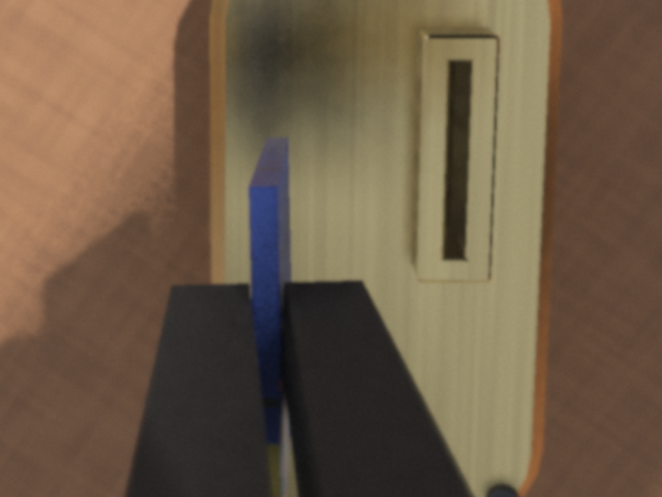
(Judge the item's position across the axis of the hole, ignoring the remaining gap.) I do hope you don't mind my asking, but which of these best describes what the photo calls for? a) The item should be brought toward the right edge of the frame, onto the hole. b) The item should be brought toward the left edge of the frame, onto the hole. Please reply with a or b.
a

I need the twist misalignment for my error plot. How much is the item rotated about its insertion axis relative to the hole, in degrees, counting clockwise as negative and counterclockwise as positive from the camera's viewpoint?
2°

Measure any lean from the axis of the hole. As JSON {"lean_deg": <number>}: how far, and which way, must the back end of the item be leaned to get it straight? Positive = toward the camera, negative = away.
{"lean_deg": -8}
